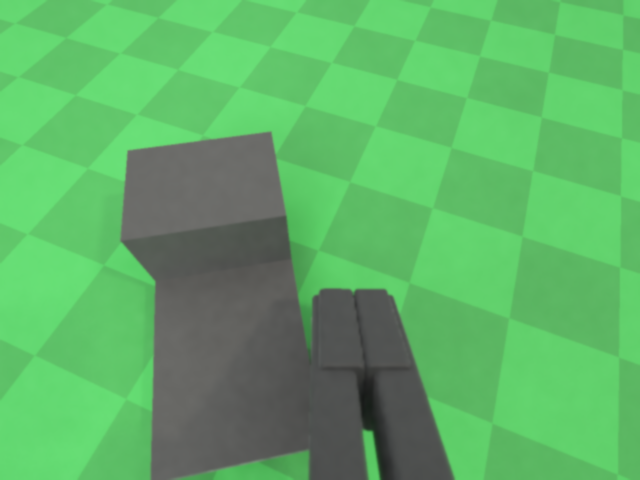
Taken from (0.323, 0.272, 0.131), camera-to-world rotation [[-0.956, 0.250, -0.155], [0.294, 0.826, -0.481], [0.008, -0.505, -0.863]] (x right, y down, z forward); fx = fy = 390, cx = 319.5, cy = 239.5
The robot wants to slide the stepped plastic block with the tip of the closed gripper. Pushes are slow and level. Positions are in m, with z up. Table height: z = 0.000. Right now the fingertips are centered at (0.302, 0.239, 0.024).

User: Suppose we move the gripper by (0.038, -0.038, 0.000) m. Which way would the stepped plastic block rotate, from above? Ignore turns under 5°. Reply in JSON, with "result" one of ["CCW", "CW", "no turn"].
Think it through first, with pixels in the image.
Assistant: The push goes from (351, 316) to (198, 241).
In the image, it goes mostly left.
The center of mass is at (222, 261). Projected to the push's height, it's at (215, 246).
The push's line passes through the center of mass.
Pushing left, through the center of mass, slides it with almost no turn.
Answer: {"result": "no turn"}
